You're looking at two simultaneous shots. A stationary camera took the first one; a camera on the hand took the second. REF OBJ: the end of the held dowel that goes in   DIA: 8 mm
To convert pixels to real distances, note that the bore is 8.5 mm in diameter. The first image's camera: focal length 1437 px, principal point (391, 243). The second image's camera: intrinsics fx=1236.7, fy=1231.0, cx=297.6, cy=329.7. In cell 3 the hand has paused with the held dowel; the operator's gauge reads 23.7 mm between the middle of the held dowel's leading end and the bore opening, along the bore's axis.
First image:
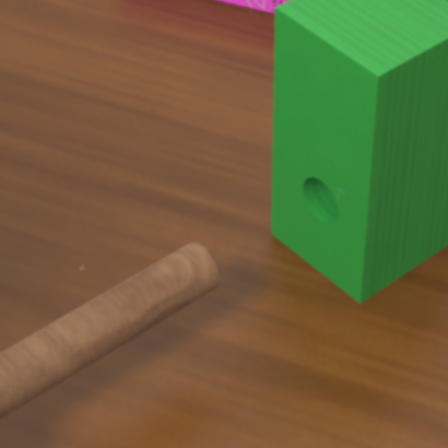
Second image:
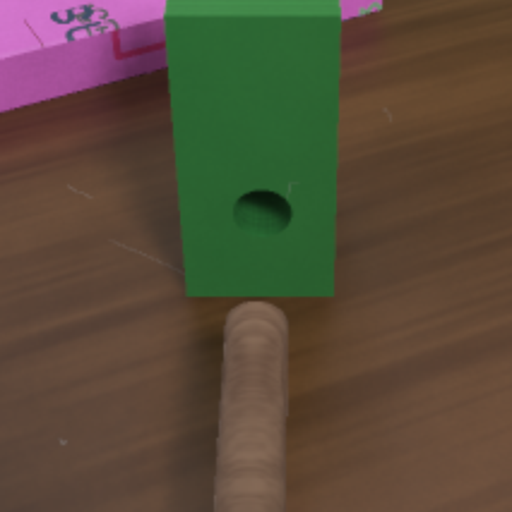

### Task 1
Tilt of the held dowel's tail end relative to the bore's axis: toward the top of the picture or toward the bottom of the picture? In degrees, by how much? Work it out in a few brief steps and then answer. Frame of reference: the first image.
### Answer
Tip at (206, 263)
30 mm back along its center line: (43, 360)
If it were straight, that would be at (43, 360)
The difference has a component of 0.0 px toward the top of the picture
At about 7.03 px/mm, that's 0.0 / 7.03 = 0.0 mm
Its tail end leans asin(0.0 / 30) = 0° that way
Answer: 0°
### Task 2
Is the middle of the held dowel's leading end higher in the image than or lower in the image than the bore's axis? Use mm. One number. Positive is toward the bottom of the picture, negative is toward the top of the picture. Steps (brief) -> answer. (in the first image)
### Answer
Tip at (206, 263), bore at (320, 200)
Gap along the axis ≈ 23.7 mm
Pushed straight in, it lands at (320, 196)
Its miss has a component of 4.3 px toward the top of the picture
Scale that way ≈ 6.14 px/mm
Offset = 4.3 / 6.14 = 0.7 mm
Answer: -0.7
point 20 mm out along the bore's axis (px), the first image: (226, 257)
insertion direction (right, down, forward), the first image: [0.71, -0.45, 0.54]
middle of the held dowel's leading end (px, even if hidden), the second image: (256, 320)
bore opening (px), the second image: (262, 213)
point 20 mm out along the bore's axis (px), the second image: (259, 306)
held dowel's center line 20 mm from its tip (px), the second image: (252, 435)
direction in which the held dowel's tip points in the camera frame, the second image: [0.00, -0.68, 0.73]
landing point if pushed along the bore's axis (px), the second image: (260, 208)
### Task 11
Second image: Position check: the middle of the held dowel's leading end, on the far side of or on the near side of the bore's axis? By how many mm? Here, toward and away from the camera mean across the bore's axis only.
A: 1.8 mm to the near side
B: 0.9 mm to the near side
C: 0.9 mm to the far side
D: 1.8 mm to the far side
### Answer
B
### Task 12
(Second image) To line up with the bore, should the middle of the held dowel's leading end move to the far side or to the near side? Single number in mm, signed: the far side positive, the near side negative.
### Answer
+0.9
